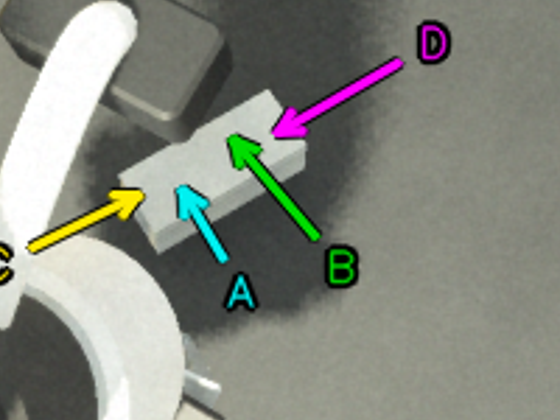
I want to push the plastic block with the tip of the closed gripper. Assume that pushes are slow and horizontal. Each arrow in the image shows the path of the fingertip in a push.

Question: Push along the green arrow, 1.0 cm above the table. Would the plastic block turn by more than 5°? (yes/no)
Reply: yes
